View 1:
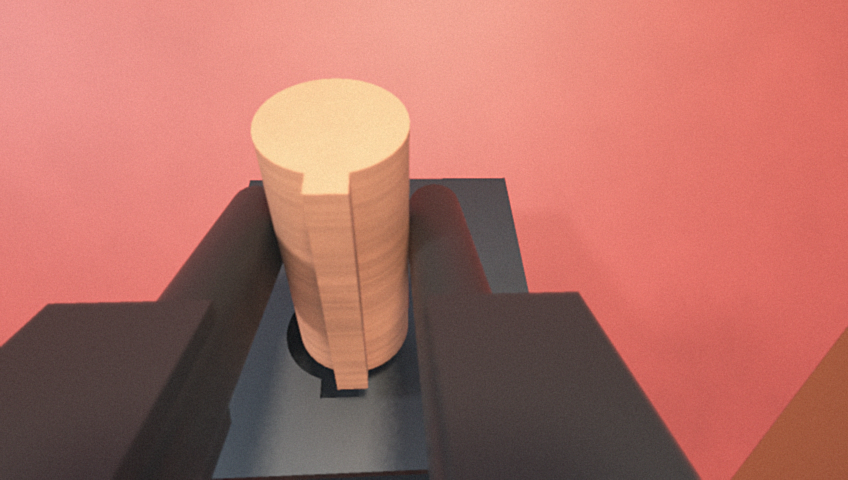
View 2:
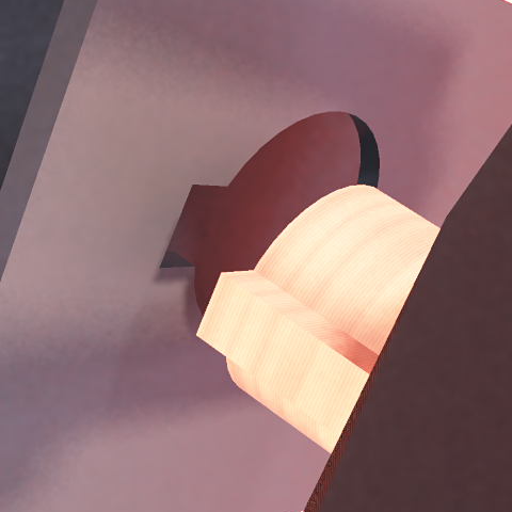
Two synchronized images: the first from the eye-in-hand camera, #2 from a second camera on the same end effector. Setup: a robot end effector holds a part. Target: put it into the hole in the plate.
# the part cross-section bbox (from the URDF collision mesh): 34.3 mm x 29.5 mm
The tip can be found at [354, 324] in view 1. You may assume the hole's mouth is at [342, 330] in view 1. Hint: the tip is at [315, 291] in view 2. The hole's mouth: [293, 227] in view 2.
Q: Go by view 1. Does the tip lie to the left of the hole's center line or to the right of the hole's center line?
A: Right

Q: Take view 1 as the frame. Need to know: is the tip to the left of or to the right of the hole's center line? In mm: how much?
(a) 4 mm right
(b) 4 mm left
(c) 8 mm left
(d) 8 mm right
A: a

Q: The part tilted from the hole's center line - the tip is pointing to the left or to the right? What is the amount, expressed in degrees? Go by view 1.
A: 0 degrees

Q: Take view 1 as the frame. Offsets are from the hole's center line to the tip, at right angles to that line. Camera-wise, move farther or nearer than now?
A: Farther

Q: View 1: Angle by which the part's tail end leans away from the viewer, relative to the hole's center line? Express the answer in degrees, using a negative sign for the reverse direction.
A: 1
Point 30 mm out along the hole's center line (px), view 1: [334, 267]
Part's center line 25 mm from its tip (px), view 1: [348, 267]
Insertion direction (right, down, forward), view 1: [-0.04, 0.65, 0.76]
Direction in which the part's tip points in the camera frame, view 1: [-0.03, 0.67, 0.74]
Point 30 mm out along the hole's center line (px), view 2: [477, 352]
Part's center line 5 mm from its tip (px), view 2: [346, 312]
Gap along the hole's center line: 9 mm
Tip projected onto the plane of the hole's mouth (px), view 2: [264, 256]
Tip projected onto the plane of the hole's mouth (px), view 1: [356, 340]

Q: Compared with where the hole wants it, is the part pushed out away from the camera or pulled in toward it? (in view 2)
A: Pulled in

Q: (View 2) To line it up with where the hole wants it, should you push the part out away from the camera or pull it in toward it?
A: Push out
